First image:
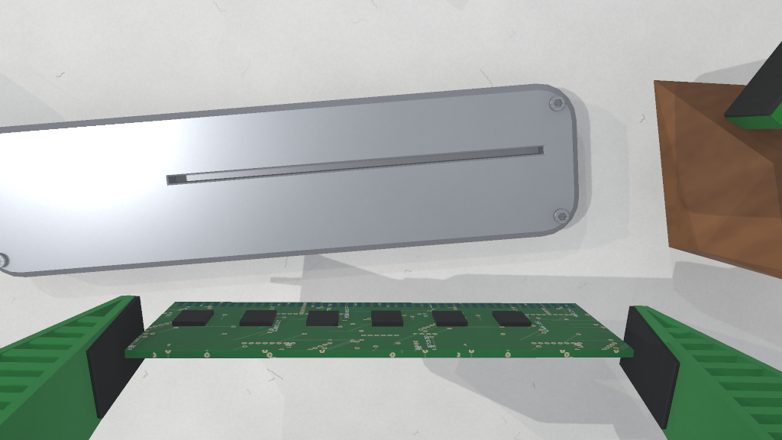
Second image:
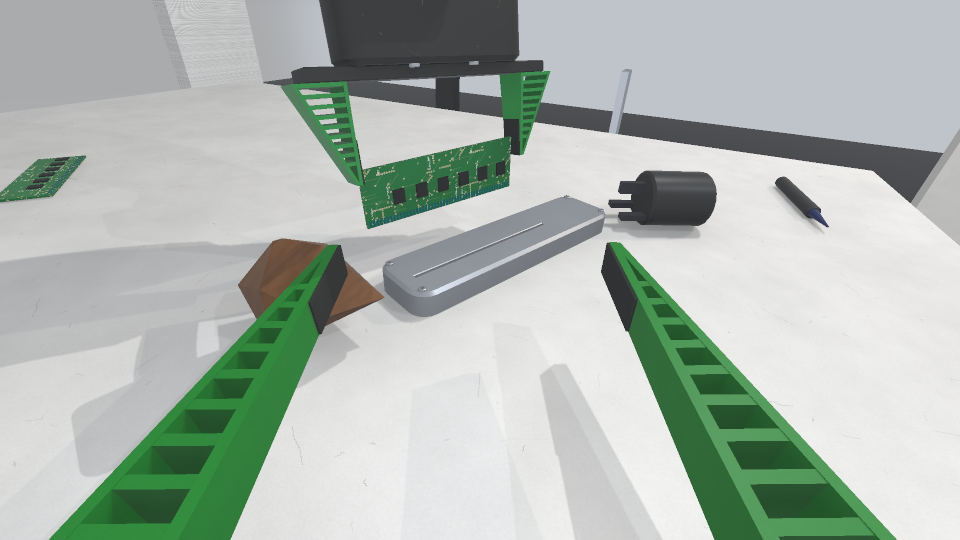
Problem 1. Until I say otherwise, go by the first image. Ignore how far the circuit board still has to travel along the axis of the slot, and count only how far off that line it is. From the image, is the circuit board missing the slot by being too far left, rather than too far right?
No
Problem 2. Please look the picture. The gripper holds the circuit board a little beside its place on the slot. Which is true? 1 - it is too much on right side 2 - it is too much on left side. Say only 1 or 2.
1
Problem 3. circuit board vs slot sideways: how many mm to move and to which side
6.4 mm, left
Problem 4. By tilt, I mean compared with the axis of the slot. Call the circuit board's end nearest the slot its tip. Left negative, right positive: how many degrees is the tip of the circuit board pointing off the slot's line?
-3.1°
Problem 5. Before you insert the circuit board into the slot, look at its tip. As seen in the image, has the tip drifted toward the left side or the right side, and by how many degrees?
The left side, 3.1 degrees
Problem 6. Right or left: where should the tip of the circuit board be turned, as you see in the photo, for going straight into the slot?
right
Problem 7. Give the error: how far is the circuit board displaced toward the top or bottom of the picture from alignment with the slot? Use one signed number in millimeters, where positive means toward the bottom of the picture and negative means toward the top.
+33.4 mm
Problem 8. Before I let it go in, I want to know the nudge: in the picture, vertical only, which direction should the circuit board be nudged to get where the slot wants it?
Up
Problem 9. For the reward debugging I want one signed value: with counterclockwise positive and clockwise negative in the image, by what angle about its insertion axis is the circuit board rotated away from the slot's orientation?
-5.8°
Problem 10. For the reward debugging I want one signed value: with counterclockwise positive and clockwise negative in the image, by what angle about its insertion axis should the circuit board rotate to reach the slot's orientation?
5.8°
